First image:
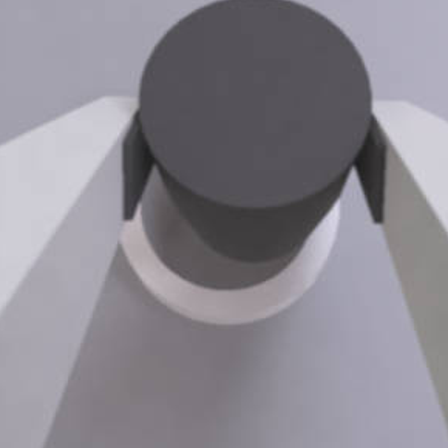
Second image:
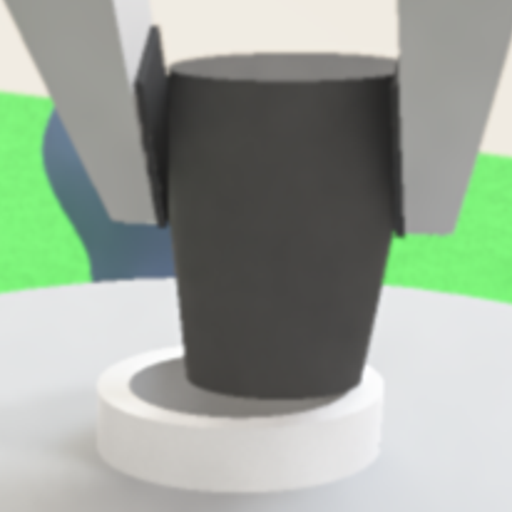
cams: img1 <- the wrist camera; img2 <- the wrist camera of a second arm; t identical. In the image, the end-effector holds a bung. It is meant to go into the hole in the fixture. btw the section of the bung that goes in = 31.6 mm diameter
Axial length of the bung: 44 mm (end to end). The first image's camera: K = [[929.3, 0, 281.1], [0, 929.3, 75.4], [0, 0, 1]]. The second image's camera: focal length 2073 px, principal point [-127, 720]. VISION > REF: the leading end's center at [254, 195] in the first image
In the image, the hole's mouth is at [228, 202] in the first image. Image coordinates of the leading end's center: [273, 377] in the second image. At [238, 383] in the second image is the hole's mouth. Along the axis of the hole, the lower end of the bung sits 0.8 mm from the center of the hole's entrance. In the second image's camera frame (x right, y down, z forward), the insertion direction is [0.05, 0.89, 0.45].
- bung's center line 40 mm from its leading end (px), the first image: [255, 106]
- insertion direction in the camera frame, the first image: [-0.03, 0.39, 0.92]
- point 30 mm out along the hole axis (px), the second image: [245, 177]
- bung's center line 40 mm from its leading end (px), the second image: [288, 94]
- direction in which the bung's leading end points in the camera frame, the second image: [0.02, 0.91, 0.40]
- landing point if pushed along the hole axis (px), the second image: [273, 382]
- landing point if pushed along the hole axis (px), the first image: [254, 196]

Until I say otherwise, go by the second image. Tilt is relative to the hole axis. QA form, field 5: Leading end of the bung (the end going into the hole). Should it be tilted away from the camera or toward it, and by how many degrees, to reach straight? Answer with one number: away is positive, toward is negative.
3°

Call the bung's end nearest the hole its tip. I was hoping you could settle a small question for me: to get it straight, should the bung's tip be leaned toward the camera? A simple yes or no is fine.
No

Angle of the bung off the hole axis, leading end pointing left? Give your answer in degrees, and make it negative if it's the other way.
1
